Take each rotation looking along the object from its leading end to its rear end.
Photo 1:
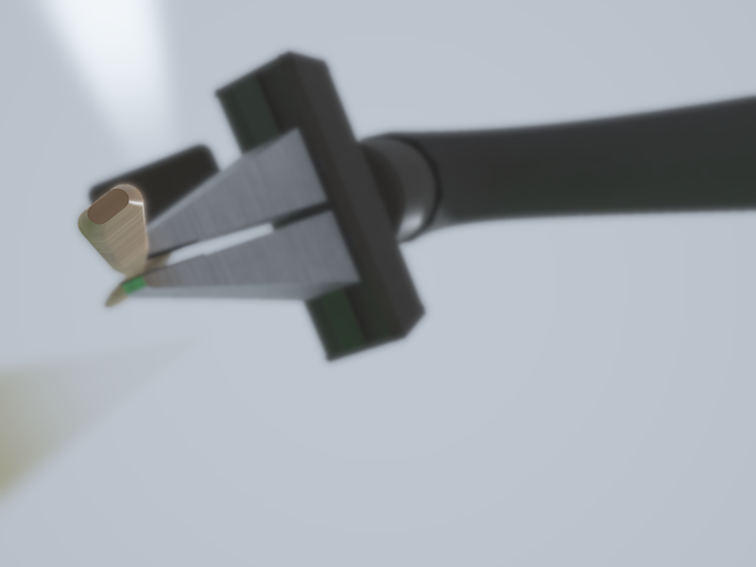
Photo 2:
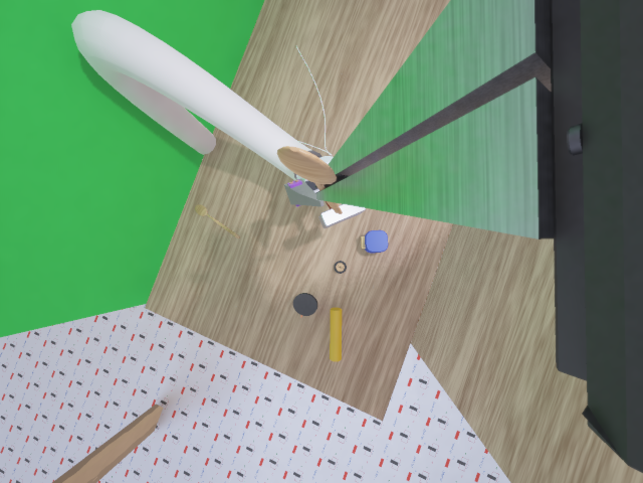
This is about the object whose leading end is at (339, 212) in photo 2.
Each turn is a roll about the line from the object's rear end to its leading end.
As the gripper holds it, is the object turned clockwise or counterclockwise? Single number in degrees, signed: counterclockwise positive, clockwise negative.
19.3
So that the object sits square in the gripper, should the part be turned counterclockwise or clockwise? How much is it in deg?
Clockwise, 19.3 deg
